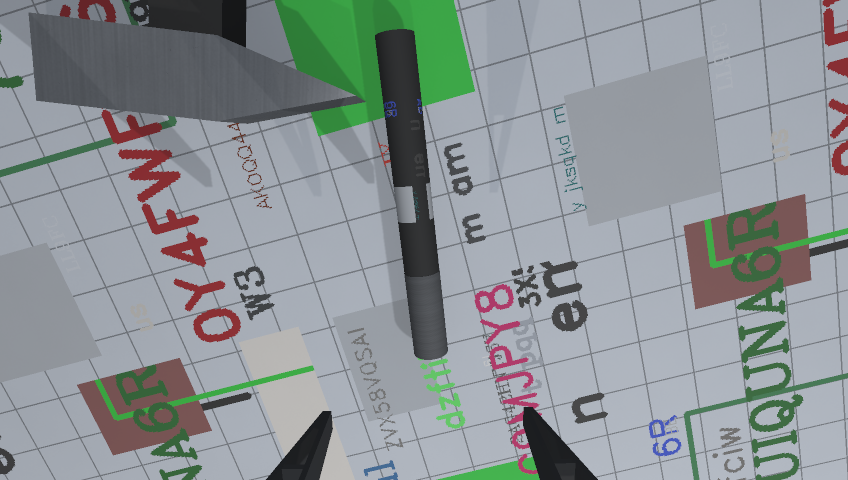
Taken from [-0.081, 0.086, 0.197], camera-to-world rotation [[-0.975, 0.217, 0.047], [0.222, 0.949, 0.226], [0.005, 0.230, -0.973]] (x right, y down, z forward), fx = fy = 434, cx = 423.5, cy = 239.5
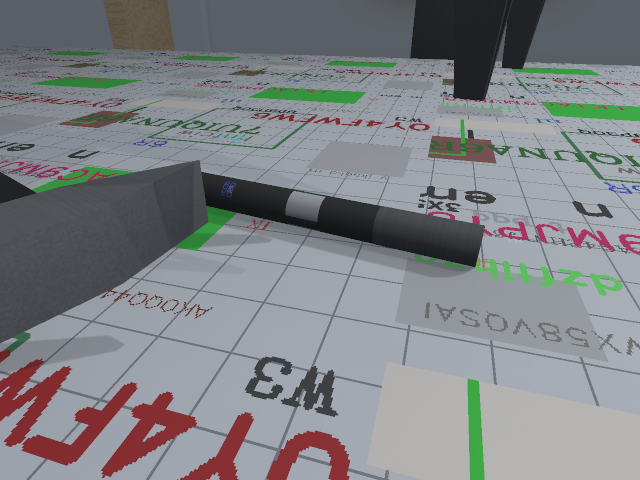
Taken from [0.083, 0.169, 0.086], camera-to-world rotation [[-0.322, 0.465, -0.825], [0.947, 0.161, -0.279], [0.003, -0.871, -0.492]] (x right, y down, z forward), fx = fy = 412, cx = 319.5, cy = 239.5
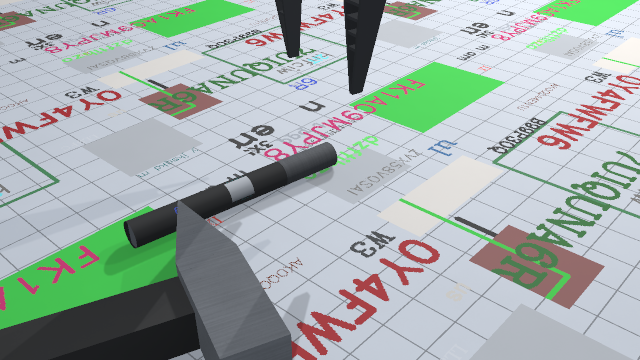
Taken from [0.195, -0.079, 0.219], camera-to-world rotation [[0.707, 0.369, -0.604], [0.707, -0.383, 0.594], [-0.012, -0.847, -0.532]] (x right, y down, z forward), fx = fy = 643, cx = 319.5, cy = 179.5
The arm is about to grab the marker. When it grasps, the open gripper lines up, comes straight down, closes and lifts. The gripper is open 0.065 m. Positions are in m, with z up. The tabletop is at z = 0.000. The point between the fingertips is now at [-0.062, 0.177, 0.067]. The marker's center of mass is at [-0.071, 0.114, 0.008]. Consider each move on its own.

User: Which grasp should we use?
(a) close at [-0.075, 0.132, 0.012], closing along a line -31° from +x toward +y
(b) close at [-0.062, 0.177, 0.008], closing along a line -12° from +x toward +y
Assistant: (b)

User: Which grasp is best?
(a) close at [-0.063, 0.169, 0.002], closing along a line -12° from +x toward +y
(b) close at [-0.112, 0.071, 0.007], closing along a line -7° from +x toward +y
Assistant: (a)

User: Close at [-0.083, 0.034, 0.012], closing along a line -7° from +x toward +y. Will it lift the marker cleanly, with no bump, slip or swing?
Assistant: No
